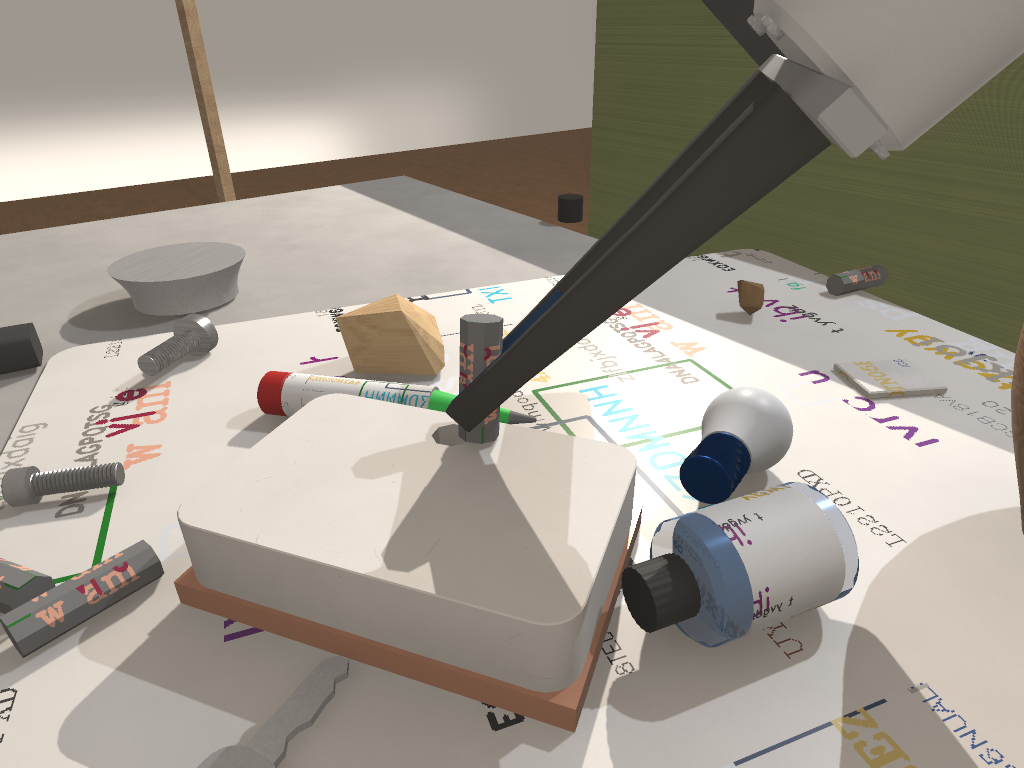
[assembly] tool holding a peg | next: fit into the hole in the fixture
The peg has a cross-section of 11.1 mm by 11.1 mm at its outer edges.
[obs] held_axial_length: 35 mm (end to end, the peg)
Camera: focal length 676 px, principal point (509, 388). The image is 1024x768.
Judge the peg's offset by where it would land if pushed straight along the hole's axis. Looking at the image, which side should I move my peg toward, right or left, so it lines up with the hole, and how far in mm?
Left, 7.7 mm
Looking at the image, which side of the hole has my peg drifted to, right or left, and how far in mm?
Right, 7.7 mm
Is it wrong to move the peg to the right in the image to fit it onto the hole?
Yes
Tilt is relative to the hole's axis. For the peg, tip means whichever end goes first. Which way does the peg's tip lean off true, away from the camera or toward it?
Toward
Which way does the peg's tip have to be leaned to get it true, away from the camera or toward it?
Away
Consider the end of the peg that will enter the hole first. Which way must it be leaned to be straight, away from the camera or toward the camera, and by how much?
Away from the camera, 9°
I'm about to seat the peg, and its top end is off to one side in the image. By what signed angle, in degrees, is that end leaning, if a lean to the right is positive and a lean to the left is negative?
4°
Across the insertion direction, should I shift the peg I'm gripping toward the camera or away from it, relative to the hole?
I should shift it away from the camera.
